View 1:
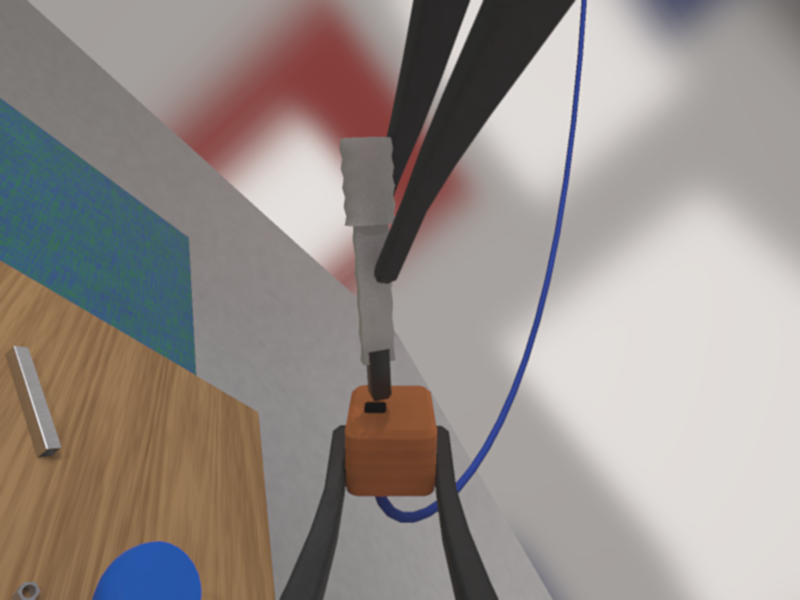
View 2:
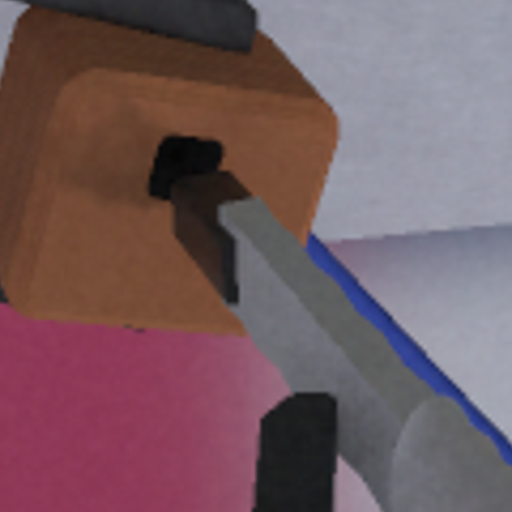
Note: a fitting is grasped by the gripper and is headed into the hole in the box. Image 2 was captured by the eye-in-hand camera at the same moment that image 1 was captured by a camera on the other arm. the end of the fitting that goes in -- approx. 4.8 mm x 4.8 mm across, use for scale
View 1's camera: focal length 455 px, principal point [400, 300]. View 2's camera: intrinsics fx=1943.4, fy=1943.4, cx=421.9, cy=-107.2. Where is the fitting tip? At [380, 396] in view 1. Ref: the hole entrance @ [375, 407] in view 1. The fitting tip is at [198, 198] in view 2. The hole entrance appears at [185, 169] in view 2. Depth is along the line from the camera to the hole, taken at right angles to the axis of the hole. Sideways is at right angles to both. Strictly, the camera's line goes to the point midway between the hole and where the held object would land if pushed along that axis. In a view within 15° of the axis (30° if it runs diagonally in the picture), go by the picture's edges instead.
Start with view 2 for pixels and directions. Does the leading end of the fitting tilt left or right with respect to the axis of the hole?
left
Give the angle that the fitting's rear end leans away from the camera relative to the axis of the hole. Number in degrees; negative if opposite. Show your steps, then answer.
If it were straight, the fitting would be seen about 32° from end-on
It's seen about 31° from end-on
Its rear end leans 32 - 31 = 1° closer to the camera, so its leading end points farther from the camera
Answer: -1
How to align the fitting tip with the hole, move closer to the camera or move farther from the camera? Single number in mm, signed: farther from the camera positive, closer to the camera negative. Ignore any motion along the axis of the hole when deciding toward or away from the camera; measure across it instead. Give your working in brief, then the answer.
View 2: leading end at [198, 198], hole at [185, 169]
View 1: leading end at [380, 396], hole at [375, 407]
Let g be the gap along the axis, d the offset away from view 2's camera, and s the offset to the right in view 2
s ≈ -0.4 mm
In view 2 it looks 2.3 mm out along the axis: 0.51 g + 0.86 d = 2.3
In view 1 it looks 2.4 mm out along the axis: 0.86 g + 0.35 d + 0.37 s = 2.4
Solving: g = 2.5 mm, d = 1.2 mm
Answer: -1.2
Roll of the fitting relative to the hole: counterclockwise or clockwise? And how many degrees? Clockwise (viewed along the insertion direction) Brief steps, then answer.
Across its leading end, its midline runs from [174, 203] to [222, 193]
Matched to the hole, that would run from [175, 196] to [221, 201]
So it's rolled about 17° counterclockwise
Answer: counterclockwise, 17 degrees
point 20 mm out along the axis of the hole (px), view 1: [375, 326]
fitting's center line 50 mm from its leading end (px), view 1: [367, 172]
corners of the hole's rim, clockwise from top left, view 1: [364, 401], [386, 401], [386, 413], [363, 413]
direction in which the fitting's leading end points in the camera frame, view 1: [0.04, 0.96, 0.28]
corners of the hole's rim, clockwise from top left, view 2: [162, 132], [227, 141], [208, 205], [143, 197]
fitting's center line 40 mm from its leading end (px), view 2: [436, 486]
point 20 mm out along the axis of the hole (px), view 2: [273, 301]
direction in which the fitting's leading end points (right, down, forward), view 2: [-0.42, -0.26, 0.87]
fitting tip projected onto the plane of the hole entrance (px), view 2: [188, 183]
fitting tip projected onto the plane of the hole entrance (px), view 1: [380, 406]
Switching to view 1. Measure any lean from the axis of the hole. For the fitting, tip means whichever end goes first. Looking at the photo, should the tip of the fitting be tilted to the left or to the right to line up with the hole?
To the left.
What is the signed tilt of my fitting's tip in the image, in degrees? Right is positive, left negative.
3°
